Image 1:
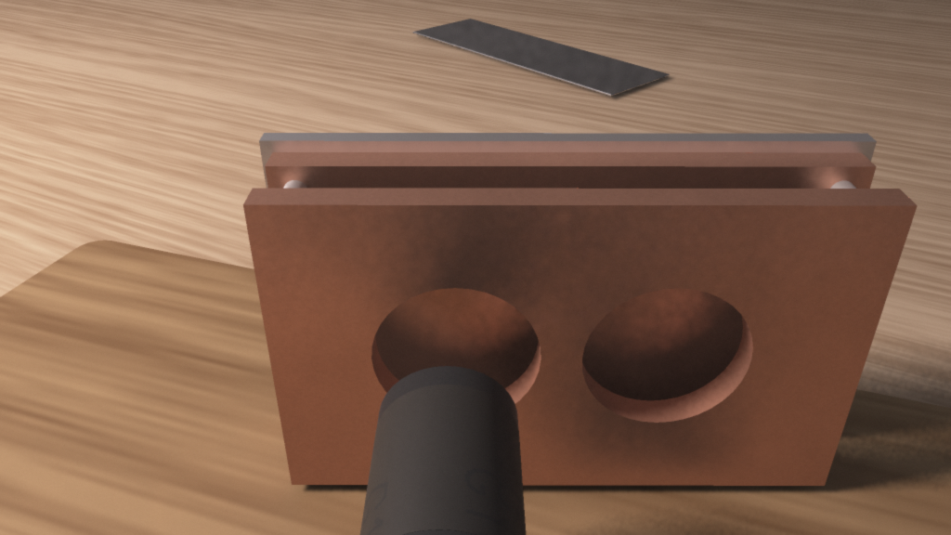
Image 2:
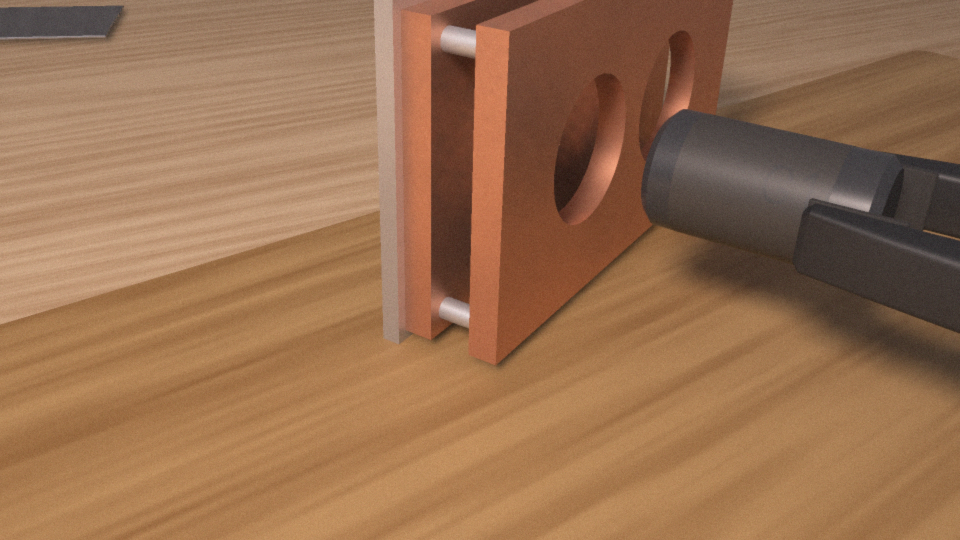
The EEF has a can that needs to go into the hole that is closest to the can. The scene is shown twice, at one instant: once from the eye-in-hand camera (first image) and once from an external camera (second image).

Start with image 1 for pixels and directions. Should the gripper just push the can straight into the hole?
Yes. It's lined up and straight, so push it straight in.
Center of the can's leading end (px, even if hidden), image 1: [448, 412]
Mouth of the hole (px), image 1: [456, 358]
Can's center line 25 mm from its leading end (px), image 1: [444, 524]
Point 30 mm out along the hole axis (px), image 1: [452, 470]
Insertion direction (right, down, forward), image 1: [0.00, -0.52, 0.85]
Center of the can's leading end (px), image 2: [662, 165]
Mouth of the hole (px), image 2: [591, 150]
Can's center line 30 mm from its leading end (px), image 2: [804, 201]
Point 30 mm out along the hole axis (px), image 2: [721, 183]
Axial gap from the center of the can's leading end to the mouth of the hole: 17.1 mm
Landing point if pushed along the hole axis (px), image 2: [590, 147]
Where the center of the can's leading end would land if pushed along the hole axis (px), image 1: [451, 354]
